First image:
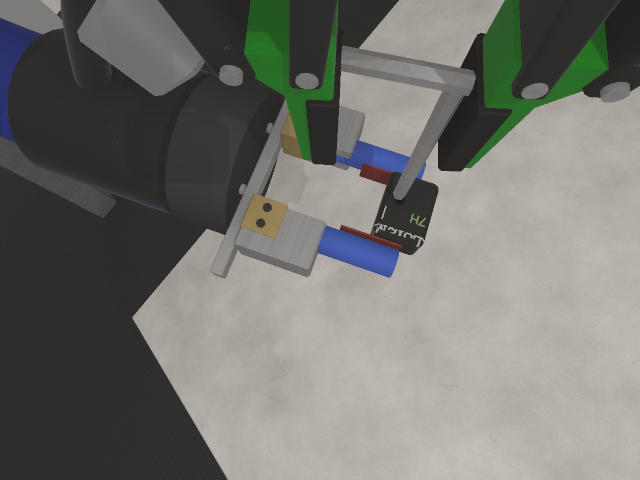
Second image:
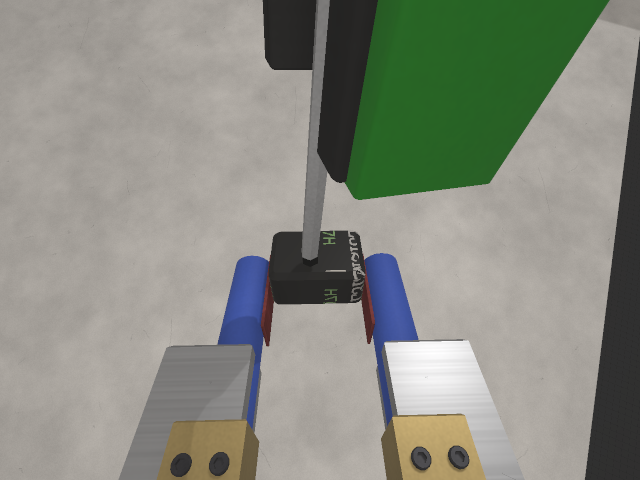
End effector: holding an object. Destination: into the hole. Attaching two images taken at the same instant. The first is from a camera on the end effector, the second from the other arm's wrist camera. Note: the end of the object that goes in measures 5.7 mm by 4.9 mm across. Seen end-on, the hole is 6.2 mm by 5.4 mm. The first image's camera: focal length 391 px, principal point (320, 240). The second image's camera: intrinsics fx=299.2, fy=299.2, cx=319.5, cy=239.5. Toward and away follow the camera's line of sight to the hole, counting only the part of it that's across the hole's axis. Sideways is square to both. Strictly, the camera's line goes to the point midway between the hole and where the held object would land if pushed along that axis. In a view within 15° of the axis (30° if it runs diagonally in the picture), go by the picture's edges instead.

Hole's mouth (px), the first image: (399, 199)
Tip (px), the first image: (398, 194)
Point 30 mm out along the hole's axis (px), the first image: (416, 169)
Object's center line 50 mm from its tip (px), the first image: (426, 144)
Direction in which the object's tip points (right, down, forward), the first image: [0.02, 0.21, 0.98]
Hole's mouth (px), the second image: (310, 259)
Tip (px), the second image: (309, 254)
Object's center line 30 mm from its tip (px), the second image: (316, 176)
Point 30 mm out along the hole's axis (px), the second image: (307, 186)
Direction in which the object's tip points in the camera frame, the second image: [-0.08, 0.70, 0.71]
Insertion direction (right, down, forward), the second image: [0.00, 0.71, 0.71]
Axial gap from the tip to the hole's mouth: 4.2 mm
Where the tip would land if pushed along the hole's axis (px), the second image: (309, 262)
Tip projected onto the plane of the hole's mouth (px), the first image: (396, 198)
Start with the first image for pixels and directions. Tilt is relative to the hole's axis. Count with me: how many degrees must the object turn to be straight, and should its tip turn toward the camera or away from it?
5 degrees, toward the camera.
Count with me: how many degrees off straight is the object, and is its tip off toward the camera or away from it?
5 degrees, away from the camera.
